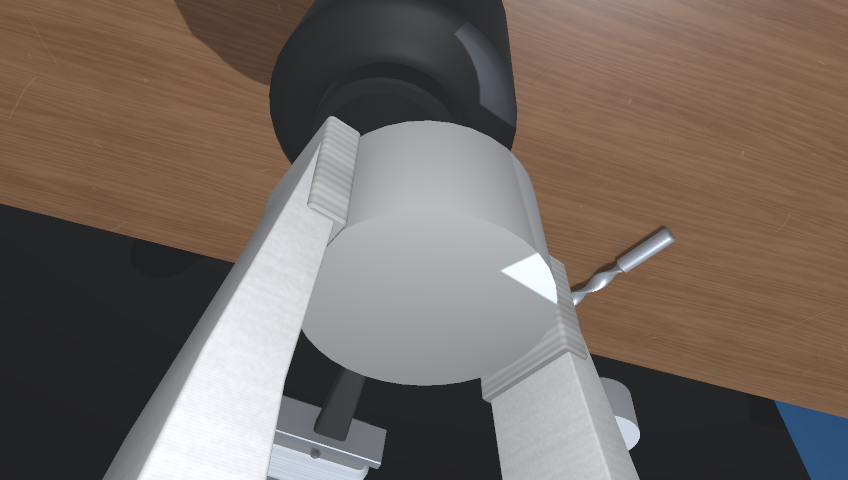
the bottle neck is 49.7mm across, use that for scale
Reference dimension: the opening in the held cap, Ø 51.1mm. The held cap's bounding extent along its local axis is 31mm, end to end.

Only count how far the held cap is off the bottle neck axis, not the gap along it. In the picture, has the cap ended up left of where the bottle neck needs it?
No
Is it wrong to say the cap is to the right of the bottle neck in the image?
No
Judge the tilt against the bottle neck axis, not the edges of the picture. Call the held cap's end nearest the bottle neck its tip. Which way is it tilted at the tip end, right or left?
left
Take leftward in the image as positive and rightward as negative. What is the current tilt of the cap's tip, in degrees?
4°
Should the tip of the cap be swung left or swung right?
It should be swung right.
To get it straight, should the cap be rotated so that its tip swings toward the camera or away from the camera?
Away from the camera
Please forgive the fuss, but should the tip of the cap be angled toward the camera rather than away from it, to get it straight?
No
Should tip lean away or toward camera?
away
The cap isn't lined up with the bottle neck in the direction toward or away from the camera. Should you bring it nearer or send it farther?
Farther
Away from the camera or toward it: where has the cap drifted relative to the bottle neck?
Toward it
